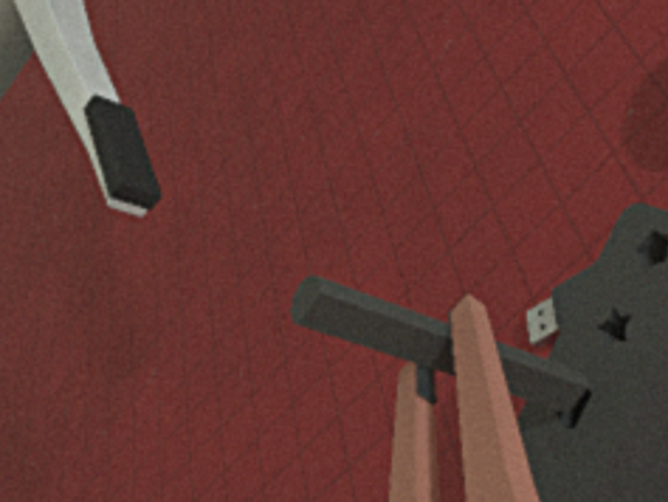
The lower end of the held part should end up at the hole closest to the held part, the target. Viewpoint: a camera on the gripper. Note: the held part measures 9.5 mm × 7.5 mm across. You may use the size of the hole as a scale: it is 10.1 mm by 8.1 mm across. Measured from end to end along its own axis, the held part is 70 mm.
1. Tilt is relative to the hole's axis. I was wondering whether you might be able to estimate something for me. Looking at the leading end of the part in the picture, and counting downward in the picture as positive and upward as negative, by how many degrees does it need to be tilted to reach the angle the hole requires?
+5°

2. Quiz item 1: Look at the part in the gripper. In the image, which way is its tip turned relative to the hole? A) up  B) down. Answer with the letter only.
A

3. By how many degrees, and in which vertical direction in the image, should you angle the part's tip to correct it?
5° down

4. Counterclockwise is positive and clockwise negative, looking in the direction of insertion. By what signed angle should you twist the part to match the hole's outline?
+22°

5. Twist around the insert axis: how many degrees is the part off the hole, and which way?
22°, clockwise

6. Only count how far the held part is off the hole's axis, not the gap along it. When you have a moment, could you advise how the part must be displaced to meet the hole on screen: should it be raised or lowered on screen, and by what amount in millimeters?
Lowered, 2.7 mm
